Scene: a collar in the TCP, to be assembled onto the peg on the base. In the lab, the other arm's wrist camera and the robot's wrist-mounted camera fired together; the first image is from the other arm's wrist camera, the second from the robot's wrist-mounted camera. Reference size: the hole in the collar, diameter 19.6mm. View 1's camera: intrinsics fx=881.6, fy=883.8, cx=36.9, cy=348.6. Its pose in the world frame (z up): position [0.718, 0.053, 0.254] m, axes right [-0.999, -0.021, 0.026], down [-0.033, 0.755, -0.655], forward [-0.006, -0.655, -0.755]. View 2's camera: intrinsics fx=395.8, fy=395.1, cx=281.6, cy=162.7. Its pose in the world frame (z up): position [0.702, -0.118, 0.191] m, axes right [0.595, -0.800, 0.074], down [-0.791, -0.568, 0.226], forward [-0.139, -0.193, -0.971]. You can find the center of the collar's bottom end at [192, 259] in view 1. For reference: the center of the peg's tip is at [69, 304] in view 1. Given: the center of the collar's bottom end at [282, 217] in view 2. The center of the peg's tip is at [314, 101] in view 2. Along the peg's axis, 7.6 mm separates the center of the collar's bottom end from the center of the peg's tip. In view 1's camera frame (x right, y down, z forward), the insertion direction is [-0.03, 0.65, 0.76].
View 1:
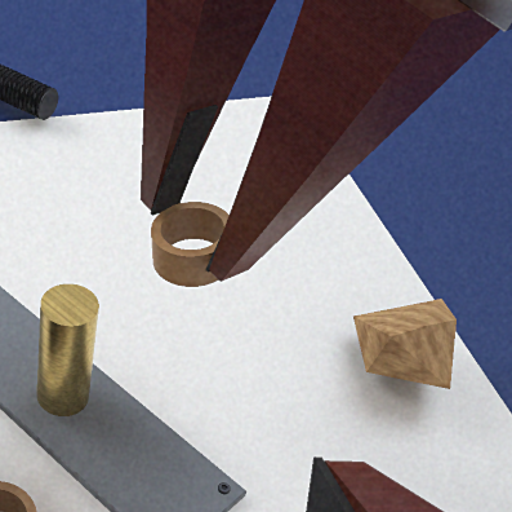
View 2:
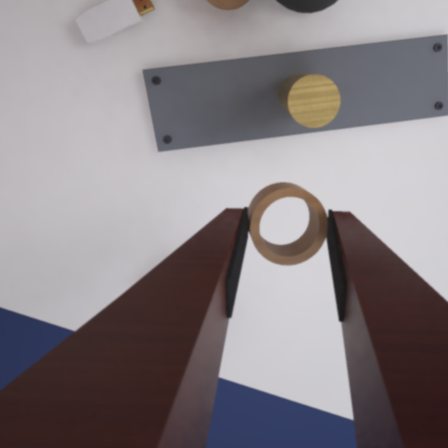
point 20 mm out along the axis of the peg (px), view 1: [73, 258]
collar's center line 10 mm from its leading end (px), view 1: [192, 236]
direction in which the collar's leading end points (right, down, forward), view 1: [0.14, 0.66, 0.74]
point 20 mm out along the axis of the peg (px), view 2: [324, 106]
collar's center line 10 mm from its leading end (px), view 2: [287, 224]
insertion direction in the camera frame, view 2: [-0.07, -0.23, 0.97]
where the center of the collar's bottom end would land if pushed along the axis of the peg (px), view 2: [280, 210]
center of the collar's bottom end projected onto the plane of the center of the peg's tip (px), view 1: [189, 276]
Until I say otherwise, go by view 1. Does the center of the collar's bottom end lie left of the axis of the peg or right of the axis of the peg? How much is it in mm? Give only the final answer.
right, 36.7 mm
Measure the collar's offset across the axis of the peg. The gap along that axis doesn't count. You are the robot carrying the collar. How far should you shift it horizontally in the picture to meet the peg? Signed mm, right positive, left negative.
-36.7 mm
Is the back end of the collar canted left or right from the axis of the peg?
left
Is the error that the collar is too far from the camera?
Yes
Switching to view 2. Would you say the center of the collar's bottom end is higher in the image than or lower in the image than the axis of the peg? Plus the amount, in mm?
lower, 40.4 mm
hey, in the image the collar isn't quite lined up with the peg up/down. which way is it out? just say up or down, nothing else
down
